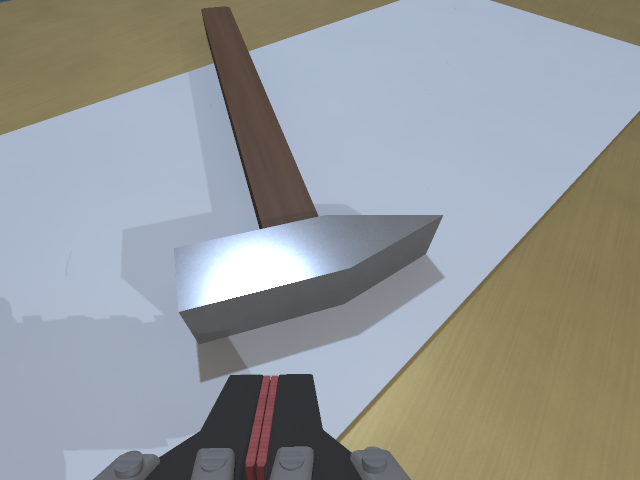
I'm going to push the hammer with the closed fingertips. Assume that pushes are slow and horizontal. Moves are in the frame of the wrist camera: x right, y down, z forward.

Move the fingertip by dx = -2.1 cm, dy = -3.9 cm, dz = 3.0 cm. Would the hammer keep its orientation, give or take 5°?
No

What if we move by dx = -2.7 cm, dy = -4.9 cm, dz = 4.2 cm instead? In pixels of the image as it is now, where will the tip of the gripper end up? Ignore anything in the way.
(217, 228)

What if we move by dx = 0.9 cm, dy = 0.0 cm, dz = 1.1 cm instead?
(304, 386)

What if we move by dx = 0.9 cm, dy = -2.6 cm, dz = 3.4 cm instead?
(309, 289)
